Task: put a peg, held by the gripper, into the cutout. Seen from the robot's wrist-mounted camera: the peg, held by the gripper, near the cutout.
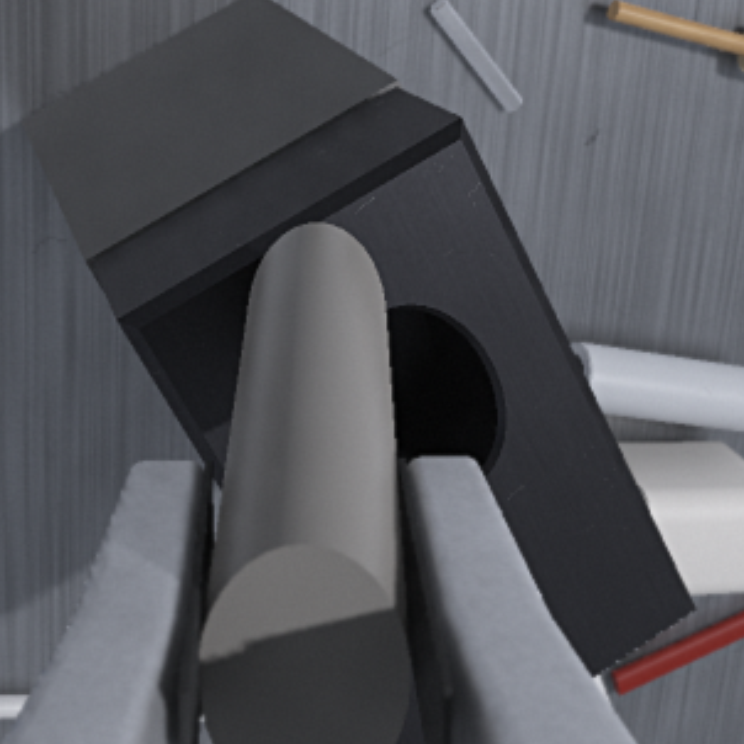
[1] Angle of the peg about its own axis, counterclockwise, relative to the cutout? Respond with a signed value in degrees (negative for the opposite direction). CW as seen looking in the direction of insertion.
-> -26.7
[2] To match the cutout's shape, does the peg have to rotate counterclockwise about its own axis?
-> yes
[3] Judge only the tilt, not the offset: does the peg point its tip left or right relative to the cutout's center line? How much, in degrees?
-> right, 16.1°
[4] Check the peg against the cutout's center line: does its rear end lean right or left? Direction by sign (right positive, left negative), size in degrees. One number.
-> -16.1
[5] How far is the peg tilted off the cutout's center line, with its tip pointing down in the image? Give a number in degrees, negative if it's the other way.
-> -7.8
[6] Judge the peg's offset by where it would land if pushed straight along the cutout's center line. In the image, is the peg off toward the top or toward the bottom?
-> Top
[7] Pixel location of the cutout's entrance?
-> (427, 403)
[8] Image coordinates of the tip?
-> (317, 321)
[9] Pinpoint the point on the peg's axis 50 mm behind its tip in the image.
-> (308, 559)
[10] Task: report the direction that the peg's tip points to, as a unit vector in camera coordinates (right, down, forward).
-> [-0.01, -0.37, 0.93]
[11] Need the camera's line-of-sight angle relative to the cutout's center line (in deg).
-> 29.3°
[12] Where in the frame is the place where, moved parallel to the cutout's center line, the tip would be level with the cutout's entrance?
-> (292, 293)
